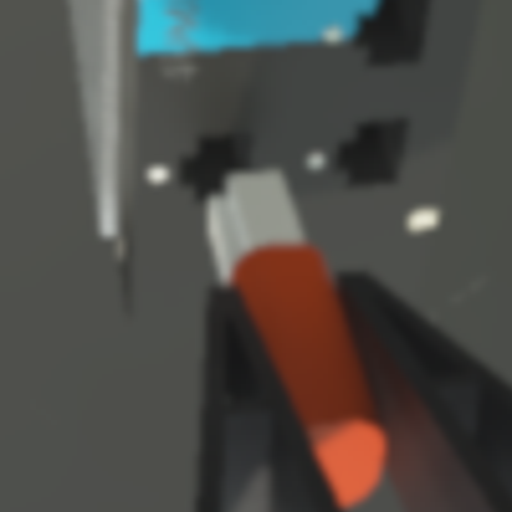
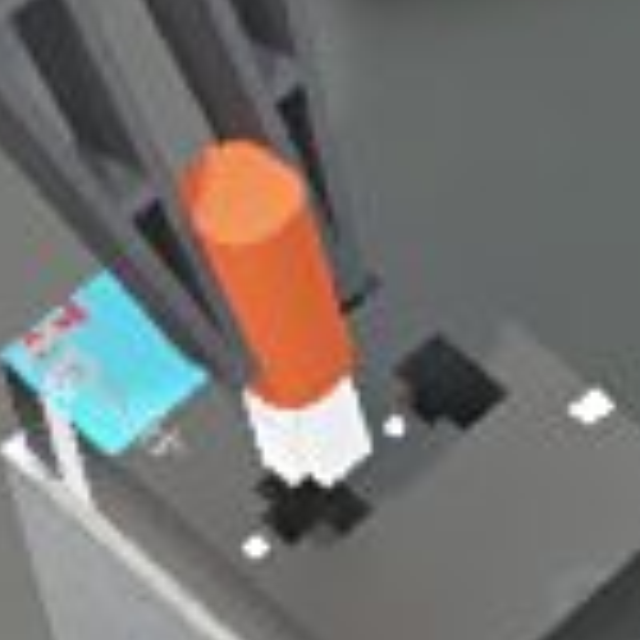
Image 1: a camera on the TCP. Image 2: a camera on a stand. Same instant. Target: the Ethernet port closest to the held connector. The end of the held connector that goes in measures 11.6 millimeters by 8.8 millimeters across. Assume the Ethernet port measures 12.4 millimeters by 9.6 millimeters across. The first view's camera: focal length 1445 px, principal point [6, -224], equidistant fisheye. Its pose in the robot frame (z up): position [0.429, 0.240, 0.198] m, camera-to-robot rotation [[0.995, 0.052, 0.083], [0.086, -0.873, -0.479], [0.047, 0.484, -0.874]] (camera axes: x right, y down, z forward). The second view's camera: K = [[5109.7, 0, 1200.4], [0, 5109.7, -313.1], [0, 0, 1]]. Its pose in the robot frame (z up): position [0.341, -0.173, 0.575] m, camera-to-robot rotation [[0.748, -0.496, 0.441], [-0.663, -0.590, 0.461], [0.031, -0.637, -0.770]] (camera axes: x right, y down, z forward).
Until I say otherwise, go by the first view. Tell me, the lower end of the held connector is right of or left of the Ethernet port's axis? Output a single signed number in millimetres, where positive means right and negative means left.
2
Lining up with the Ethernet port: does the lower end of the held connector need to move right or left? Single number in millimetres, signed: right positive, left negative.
-2
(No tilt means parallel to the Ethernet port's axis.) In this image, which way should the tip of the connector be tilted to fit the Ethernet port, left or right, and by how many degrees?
Right, 2 degrees
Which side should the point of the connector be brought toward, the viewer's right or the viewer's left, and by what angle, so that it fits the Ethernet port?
The viewer's right, 2°
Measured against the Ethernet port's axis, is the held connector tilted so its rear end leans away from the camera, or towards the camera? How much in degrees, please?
7 degrees towards
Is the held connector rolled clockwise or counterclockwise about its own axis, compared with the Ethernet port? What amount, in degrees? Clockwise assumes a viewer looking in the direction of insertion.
0 degrees
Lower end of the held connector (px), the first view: [252, 207]
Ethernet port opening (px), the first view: [223, 168]
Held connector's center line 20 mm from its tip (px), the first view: [282, 312]
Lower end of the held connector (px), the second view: [316, 442]
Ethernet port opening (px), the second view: [313, 499]
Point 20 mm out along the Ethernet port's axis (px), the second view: [294, 406]
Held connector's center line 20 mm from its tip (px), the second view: [282, 335]
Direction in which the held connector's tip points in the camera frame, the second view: [0.06, 0.70, 0.71]
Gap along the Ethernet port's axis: 9 mm
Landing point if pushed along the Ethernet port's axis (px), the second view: [323, 481]
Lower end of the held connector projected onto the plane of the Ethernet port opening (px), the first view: [240, 162]
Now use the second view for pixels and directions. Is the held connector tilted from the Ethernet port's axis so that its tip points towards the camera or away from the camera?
Towards
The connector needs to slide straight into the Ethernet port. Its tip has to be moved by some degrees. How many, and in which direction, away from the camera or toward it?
6 degrees, away from the camera.
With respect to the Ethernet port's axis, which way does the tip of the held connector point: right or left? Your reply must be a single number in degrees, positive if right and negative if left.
4
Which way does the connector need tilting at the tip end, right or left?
Left
